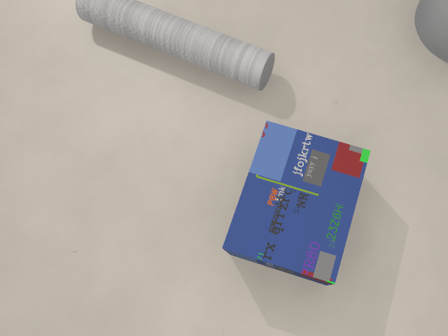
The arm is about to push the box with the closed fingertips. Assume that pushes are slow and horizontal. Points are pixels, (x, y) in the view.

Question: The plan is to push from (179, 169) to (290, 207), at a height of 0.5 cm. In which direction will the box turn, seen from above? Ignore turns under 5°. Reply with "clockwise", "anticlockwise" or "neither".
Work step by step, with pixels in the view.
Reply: In the view, it goes mostly right.
The center of mass is at (297, 204). Projected to the push's height, it's at (296, 209).
The push's line passes through the center of mass.
Pushing right, through the center of mass, slides it with almost no turn.
Answer: neither
